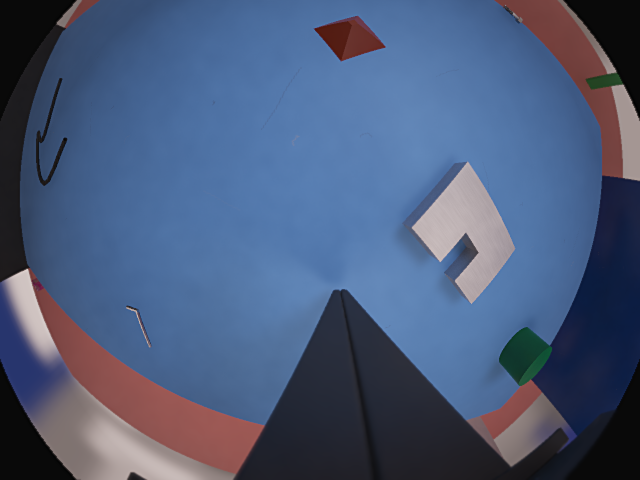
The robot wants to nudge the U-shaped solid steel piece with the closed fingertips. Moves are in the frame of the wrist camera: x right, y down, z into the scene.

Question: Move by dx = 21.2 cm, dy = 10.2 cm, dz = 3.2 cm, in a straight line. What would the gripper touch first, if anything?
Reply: The plastic cylinder
